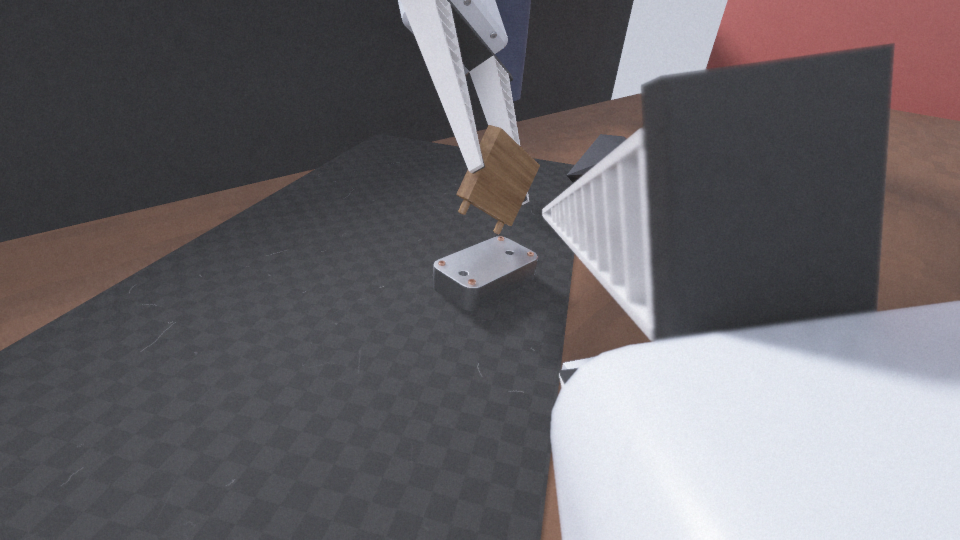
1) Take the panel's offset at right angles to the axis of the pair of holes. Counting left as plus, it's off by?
7.0 mm
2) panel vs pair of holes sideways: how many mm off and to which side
7.0 mm, left
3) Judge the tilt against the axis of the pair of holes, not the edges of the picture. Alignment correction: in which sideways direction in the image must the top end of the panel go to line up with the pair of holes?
Left
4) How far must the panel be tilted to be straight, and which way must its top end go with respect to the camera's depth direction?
29 degrees, top end toward the camera
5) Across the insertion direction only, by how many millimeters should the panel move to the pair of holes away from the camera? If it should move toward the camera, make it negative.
-12.4 mm
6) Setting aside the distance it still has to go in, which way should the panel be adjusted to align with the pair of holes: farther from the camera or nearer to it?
Nearer
